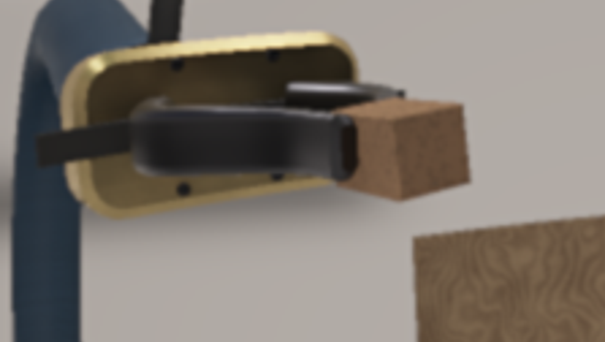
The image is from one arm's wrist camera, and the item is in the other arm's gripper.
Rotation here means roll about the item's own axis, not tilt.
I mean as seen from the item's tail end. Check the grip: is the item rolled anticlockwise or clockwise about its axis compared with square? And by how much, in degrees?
7° clockwise
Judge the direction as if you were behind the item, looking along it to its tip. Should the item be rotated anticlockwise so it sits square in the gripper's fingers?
Yes
